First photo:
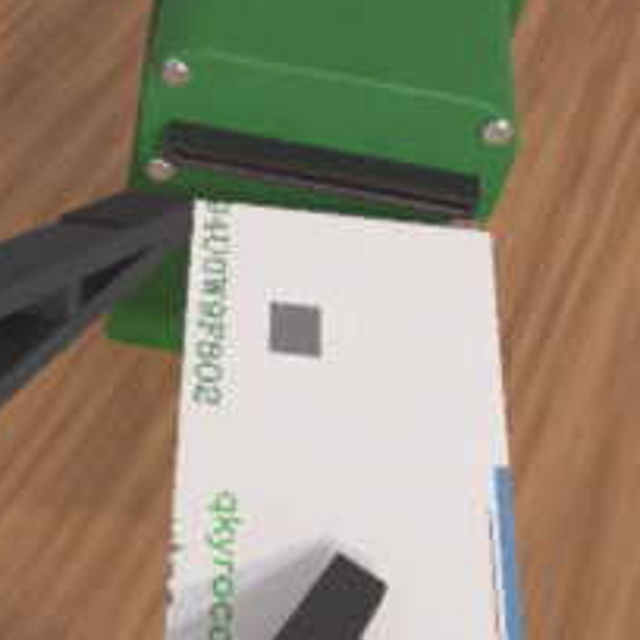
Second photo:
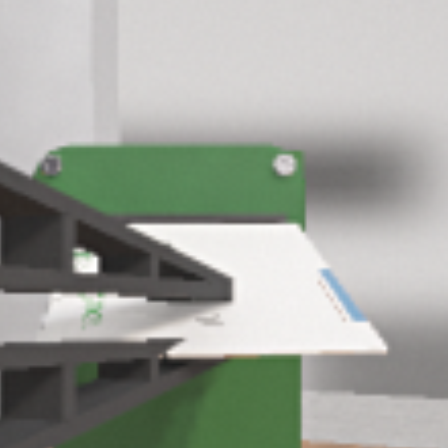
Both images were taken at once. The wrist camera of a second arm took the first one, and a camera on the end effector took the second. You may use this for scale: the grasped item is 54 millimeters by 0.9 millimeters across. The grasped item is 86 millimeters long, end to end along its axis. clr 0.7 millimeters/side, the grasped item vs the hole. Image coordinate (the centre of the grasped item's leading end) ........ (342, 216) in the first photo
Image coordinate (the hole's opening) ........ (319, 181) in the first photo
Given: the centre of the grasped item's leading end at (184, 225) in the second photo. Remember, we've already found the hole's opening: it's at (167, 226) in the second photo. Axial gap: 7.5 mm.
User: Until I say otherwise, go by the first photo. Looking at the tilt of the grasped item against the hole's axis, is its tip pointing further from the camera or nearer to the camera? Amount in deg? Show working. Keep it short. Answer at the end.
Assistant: If it were straight, the grasped item would be seen about 48° from end-on
It's seen about 63° from end-on
Its rear end leans 63 - 48 = 15° further from the camera, so its tip points nearer to the camera
Final answer: Nearer, 15°
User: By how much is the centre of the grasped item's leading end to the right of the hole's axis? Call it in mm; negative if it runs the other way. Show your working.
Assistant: Tip at (342, 216), hole at (319, 181)
Gap along the axis ≈ 7.5 mm
Pushed straight in, it lands at (343, 186)
Its miss has a component of 24.5 px to the right
Scale that way ≈ 5.41 px/mm
Offset = 24.5 / 5.41 = 4.5 mm
Final answer: 4.5
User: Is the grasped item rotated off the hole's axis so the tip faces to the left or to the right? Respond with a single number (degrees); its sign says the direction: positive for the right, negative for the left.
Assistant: -3
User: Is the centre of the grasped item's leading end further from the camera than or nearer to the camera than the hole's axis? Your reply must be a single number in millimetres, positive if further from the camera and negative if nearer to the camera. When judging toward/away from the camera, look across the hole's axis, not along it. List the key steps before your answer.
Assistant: Tip at (342, 216), hole at (319, 181)
Gap along the axis ≈ 7.5 mm
Pushed straight in, it lands at (343, 186)
Its miss has a component of 2.4 px further from the camera
Scale that way ≈ 3.75 px/mm
Offset = 2.4 / 3.75 = 0.6 mm
Final answer: 0.6
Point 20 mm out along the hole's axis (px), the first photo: (313, 265)
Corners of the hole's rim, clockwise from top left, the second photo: (57, 222), (278, 221), (278, 231), (57, 231)
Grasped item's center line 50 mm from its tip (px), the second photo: (197, 285)
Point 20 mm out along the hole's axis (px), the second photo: (162, 224)
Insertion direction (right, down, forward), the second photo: [0.01, -0.07, 1.00]
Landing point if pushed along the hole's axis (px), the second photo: (186, 226)
